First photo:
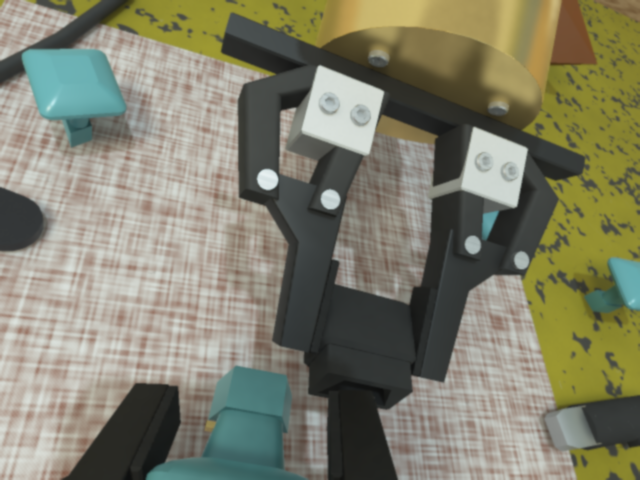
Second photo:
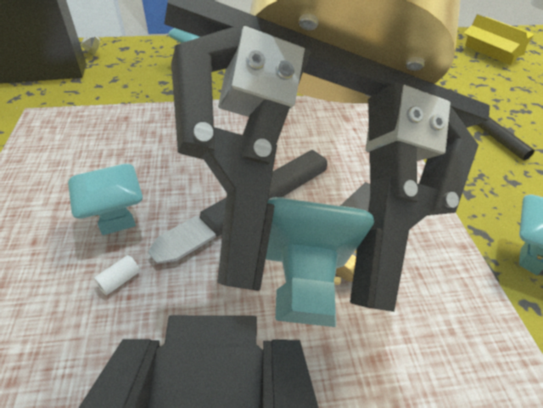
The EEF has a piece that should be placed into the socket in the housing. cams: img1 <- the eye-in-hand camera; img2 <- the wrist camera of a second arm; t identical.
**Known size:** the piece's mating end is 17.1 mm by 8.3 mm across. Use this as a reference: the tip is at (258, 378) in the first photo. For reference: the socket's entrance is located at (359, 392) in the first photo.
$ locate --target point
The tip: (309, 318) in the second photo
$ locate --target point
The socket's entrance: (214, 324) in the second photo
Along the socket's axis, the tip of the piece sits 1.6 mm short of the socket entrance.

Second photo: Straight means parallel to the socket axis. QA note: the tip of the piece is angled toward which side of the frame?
Left
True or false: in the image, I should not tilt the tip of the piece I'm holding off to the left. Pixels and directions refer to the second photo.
True
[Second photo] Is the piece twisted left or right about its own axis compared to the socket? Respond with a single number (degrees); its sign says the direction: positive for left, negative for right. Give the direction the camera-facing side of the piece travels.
-8
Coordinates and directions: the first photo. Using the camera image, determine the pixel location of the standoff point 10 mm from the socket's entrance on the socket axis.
(361, 436)
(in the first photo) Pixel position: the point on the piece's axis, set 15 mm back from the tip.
(245, 449)
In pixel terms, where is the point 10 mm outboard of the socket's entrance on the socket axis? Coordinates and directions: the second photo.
(217, 288)
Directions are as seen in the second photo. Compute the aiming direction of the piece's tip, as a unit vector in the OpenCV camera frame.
[-0.05, 0.80, -0.60]
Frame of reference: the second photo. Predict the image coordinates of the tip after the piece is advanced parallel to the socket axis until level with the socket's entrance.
(310, 324)
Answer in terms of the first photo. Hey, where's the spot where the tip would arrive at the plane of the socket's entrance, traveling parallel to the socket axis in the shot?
(259, 371)
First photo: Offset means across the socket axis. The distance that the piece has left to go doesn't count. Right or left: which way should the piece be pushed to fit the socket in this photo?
It should be pushed to the right.
